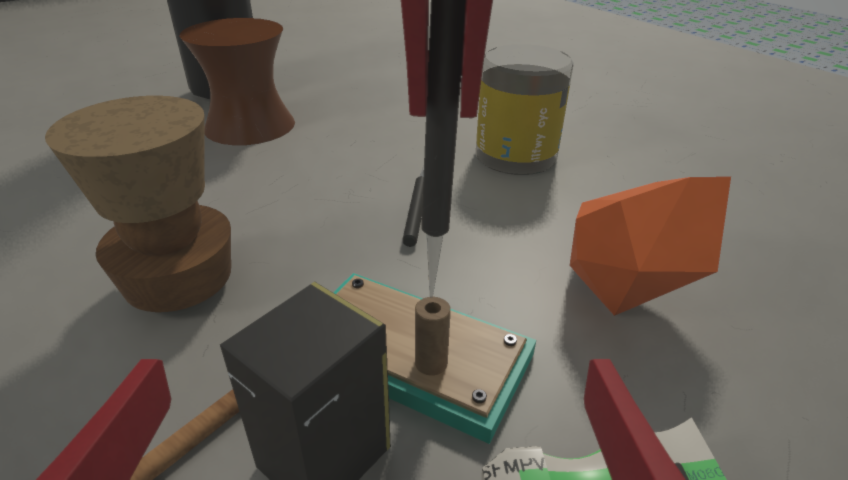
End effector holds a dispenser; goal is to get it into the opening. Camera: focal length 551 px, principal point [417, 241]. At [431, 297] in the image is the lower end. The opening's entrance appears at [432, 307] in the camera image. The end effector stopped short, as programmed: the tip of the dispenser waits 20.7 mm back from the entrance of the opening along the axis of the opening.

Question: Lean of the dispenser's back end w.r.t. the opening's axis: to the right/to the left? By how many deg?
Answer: 1.4° right
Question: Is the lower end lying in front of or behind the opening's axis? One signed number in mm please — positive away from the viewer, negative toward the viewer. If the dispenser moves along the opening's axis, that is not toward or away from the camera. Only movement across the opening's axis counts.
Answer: -17.3
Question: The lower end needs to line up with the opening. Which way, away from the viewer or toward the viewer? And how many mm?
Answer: 17.3 mm away
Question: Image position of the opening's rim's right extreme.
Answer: [441, 308]
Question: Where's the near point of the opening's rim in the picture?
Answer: [432, 313]
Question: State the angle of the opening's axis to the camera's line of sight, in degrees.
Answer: 47.0
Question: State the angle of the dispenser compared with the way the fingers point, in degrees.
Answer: 15.9
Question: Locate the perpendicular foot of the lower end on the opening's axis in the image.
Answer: [434, 263]
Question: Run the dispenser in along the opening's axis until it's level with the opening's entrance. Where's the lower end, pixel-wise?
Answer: [430, 342]
